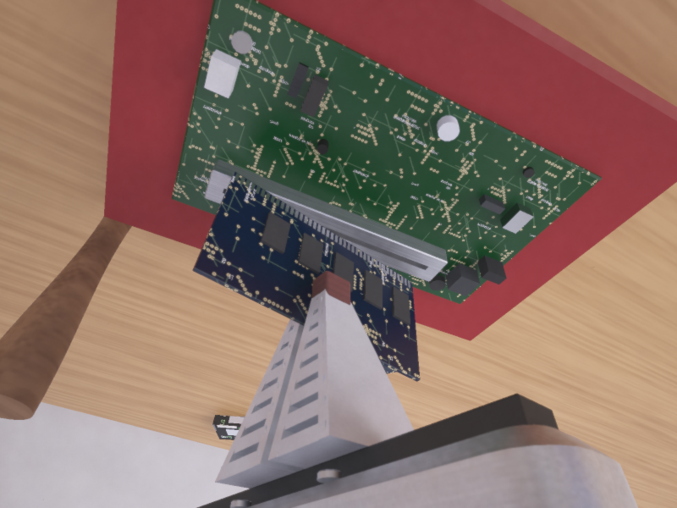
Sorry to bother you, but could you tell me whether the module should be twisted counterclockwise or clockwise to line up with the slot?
Counterclockwise
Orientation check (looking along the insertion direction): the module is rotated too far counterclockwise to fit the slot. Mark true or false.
False
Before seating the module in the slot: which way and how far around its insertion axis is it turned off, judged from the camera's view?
clockwise 14°
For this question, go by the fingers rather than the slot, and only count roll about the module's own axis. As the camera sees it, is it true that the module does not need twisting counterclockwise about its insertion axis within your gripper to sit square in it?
Yes
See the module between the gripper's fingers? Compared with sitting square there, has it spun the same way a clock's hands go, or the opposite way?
It has spun the opposite way to a clock's hands, by 2°.
